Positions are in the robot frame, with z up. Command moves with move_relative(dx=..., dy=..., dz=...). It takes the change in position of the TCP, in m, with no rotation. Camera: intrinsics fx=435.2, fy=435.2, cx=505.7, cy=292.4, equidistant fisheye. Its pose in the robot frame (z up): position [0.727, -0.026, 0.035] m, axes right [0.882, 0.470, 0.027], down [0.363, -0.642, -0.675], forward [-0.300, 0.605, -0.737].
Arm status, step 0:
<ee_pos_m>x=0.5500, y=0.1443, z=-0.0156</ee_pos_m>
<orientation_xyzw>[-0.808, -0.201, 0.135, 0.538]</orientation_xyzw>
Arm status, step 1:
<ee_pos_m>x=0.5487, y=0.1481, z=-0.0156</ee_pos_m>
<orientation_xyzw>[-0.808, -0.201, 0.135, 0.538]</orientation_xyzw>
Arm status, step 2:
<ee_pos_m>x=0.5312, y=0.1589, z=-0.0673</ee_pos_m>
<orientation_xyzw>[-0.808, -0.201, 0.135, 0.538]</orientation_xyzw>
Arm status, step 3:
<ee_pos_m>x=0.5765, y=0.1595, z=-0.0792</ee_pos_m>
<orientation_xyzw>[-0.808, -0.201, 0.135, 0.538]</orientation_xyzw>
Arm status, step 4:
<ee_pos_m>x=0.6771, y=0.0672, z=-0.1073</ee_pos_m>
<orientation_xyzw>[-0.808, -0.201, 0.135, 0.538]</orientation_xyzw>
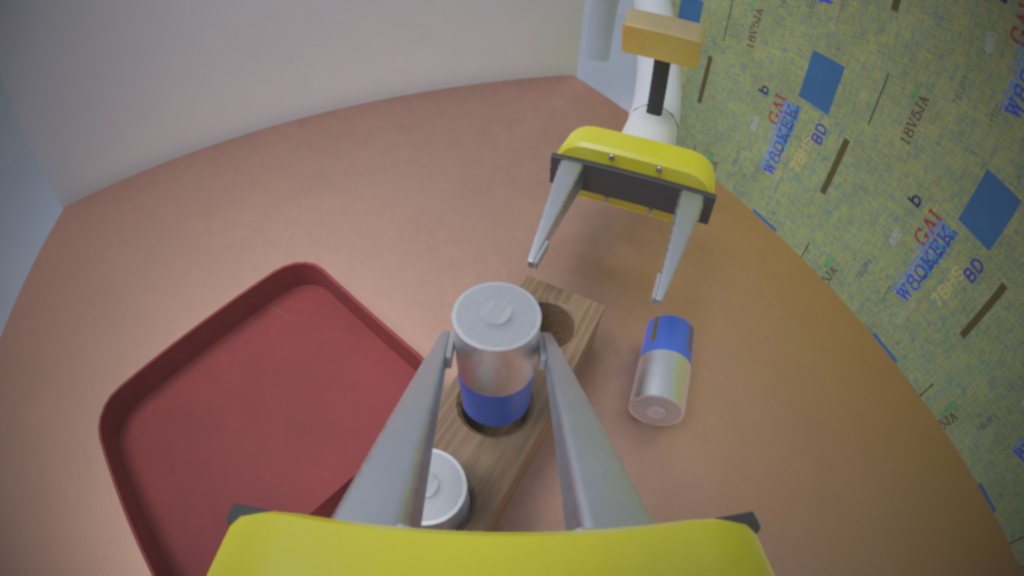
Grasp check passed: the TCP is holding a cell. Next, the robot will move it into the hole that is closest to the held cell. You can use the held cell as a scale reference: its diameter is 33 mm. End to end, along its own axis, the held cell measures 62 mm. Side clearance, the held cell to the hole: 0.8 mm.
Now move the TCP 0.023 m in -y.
move_relative(dx=0.0000, dy=-0.0230, dz=0.0000)
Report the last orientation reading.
[-0.808, -0.201, 0.135, 0.538]
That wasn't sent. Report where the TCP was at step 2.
x=0.5312, y=0.1589, z=-0.0673
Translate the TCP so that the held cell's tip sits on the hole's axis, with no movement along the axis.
move_relative(dx=0.0000, dy=-0.0001, dz=0.0000)
